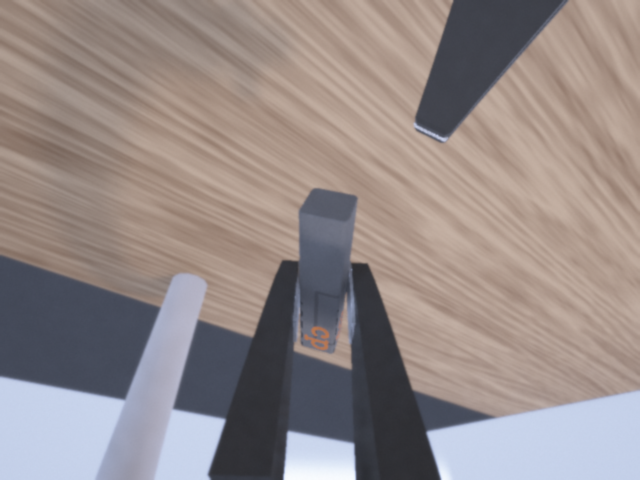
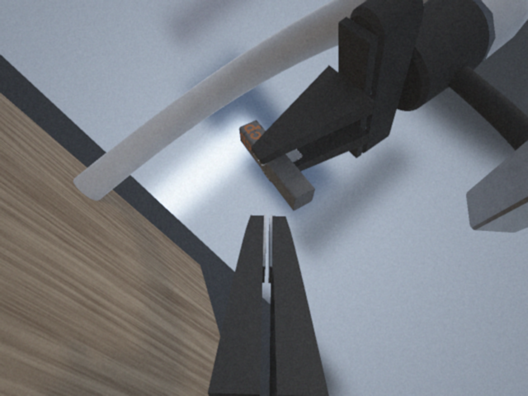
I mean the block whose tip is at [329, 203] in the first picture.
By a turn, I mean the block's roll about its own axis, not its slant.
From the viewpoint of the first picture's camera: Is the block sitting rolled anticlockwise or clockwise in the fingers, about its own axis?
clockwise
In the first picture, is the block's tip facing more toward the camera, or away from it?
toward
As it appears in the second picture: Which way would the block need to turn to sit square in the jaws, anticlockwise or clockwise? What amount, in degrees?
16 degrees anticlockwise
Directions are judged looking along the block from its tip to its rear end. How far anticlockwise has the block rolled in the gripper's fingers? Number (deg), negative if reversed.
-16
